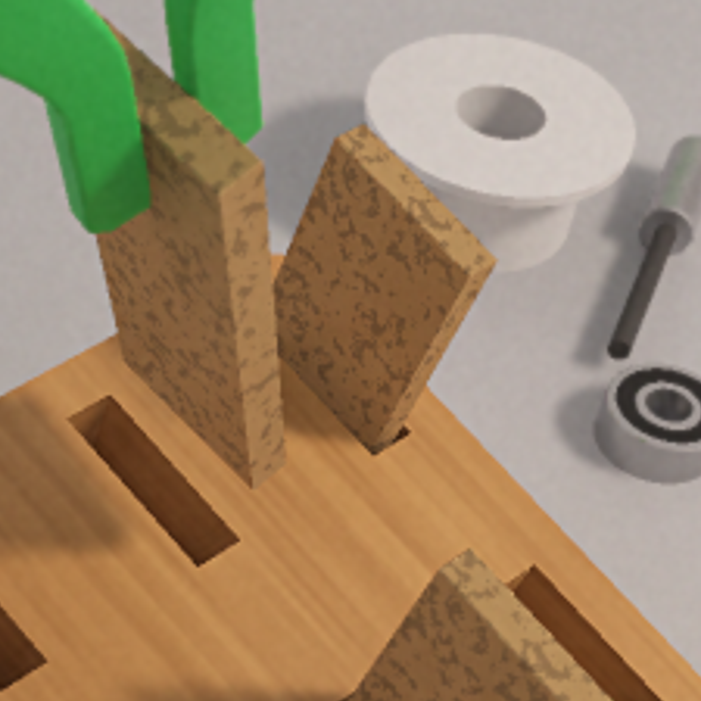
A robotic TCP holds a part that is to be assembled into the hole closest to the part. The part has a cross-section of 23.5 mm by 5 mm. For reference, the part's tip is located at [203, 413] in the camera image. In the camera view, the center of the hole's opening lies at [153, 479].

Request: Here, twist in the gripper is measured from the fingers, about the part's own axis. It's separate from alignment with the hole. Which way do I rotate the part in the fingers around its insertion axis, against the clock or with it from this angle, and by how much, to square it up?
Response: With the clock, 7°
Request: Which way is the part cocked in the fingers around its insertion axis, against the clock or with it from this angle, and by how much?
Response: Against the clock, 7°
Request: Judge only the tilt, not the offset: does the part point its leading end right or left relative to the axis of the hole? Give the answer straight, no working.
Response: Right
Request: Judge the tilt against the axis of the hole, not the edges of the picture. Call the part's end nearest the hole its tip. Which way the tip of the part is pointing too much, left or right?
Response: It points too much to the right.
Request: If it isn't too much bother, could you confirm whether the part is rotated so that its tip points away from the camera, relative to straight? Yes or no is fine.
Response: Yes
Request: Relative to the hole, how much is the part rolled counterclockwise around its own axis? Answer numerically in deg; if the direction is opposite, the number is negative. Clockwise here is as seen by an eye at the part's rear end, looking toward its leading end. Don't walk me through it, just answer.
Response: 0
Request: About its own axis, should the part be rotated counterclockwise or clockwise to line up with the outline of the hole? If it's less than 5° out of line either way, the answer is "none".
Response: none
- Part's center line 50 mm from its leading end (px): [160, 132]
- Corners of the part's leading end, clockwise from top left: [124, 363], [156, 337], [286, 465], [253, 491]
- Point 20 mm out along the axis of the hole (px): [192, 378]
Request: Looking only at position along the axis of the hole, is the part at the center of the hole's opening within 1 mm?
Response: No
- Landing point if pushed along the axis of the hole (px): [174, 484]
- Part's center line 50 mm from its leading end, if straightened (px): [338, 84]
